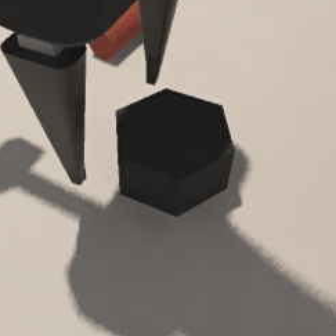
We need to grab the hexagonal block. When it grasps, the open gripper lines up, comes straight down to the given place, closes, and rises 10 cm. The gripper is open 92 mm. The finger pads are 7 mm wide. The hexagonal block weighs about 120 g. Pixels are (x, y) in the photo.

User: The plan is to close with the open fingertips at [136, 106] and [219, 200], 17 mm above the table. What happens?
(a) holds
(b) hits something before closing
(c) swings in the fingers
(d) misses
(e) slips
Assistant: a
